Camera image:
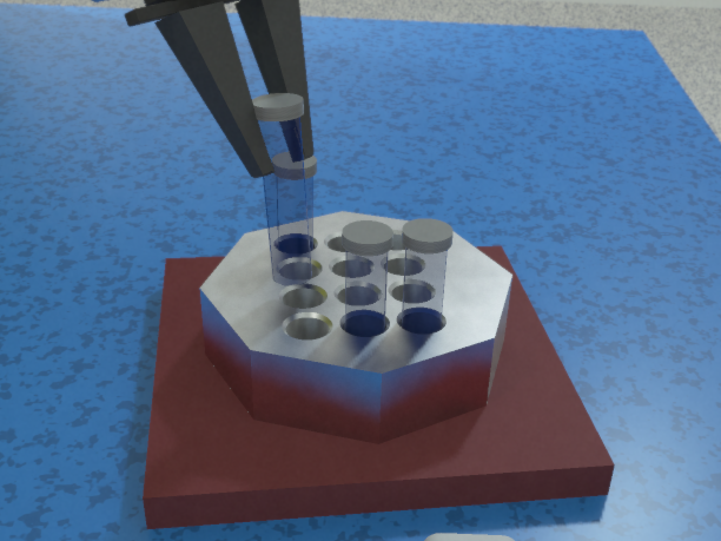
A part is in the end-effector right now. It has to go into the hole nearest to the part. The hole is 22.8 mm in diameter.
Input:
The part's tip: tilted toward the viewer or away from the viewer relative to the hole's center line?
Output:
Toward

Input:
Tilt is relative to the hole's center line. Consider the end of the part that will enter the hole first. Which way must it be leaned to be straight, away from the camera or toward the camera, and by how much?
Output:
Away from the camera, 4°

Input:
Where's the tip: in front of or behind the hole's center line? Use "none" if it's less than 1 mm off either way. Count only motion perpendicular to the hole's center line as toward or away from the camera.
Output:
In front

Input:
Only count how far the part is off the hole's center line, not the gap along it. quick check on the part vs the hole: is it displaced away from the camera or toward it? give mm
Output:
toward the camera, 2 mm

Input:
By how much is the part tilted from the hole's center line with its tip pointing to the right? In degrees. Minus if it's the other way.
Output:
3

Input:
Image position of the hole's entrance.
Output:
(303, 295)

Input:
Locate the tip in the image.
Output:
(292, 277)

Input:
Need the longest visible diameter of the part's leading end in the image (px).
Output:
35 px

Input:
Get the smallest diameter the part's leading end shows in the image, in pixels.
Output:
16 px

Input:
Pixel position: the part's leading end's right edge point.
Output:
(310, 276)

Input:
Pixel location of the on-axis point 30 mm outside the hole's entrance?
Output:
(302, 247)

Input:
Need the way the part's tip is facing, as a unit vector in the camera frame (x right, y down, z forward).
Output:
[0.03, 0.87, 0.50]

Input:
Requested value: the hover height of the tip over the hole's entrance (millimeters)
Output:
13 mm

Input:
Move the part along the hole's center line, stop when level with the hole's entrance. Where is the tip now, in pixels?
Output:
(292, 297)

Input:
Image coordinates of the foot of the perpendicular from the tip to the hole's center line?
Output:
(302, 275)
